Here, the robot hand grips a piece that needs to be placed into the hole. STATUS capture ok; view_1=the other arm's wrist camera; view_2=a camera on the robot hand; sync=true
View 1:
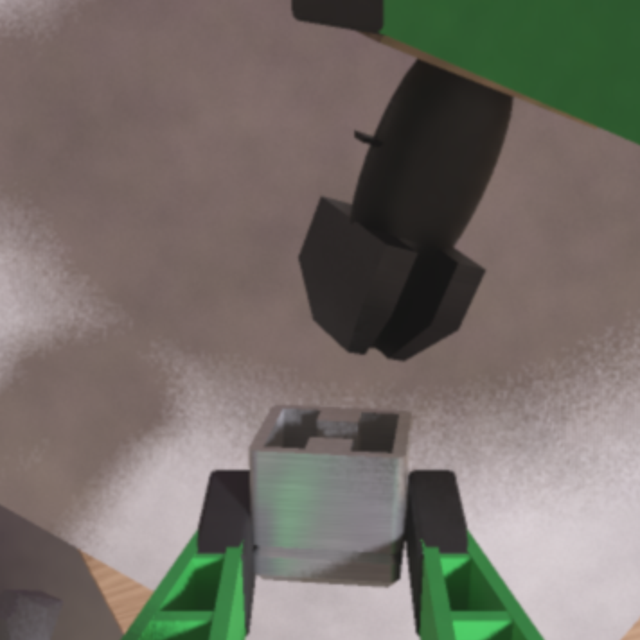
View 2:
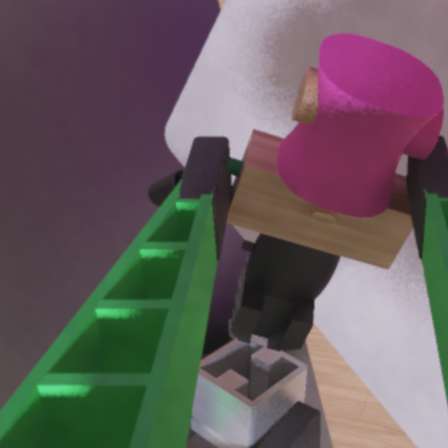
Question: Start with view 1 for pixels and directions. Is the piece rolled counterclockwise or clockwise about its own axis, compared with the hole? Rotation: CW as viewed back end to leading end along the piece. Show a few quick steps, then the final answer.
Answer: Across its leading end, its midline runs from (329, 335) to (385, 345)
Matched to the hole, that would run from (325, 327) to (391, 354)
So it's rolled about 38° counterclockwise
Final answer: Counterclockwise

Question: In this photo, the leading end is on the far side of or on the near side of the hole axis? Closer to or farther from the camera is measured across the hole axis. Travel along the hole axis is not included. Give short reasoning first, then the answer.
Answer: View 1: leading end at (358, 340), hole at (334, 429)
View 2: leading end at (260, 330), hole at (250, 367)
Let g be the gap along the axis, d the offset away from view 1's camera, and s the offset to the right in view 1
s ≈ 3.7 mm
In view 1 it looks 14.5 mm out along the axis: 0.95 g + 0.32 d = 14.5
In view 2 it looks 2.4 mm across the axis (right is positive): 0.57 d + 0.82 s = 2.4
Solving: g = 15.6 mm, d = -1.1 mm
Final answer: Near side

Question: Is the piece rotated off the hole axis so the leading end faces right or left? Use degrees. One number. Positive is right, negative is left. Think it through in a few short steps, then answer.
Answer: Leading end at (358, 340)
30 mm back along its center line: (432, 161)
If it were straight, that would be at (363, 145)
The difference has a component of 69.7 px right
At about 6.65 px/mm, that's 69.7 / 6.65 = 10.5 mm
Its back end leans asin(10.5 / 30) = 20° that way, so its leading end points left
Final answer: -20

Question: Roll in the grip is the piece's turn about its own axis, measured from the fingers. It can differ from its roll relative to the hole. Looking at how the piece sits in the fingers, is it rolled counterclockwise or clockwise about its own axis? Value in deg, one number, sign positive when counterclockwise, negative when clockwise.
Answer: -3
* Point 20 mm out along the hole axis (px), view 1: (336, 312)
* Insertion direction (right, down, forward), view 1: [-0.01, 0.92, 0.40]
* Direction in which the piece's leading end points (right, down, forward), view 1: [-0.36, 0.82, 0.44]
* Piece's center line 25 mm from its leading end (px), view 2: (287, 272)
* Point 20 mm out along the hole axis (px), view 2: (253, 310)
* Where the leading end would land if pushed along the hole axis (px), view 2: (257, 374)
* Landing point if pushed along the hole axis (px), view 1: (356, 431)
